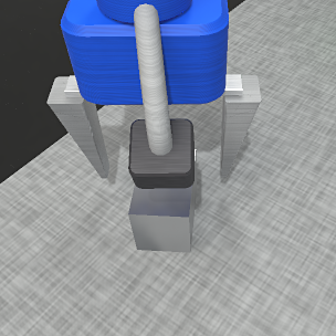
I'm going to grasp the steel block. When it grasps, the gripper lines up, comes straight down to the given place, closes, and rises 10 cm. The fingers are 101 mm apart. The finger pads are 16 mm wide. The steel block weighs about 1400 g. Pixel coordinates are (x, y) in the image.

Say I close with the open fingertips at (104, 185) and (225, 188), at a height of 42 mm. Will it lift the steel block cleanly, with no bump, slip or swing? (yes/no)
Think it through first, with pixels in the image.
Way in: clear.
The fingers overlap it by 11 mm from their tips.
Width at the pads: 46 mm
Once gripped, the pads press on it head-on.
Weight: about 1400 g
Center of mass: (166, 199), 2 mm horizontally from the middle of where it's gripped
The pads can hold that.
Answer: yes
